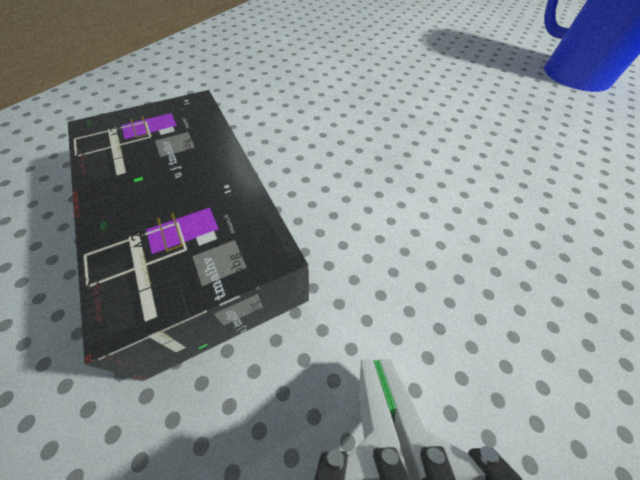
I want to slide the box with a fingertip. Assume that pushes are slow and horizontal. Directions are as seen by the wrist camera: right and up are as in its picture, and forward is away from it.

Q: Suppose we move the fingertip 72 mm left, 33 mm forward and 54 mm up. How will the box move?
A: It slides along with almost no turn.

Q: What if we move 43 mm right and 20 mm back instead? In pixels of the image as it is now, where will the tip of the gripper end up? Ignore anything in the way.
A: [503, 406]

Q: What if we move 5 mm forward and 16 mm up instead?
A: [372, 339]

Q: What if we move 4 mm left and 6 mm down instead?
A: [365, 392]
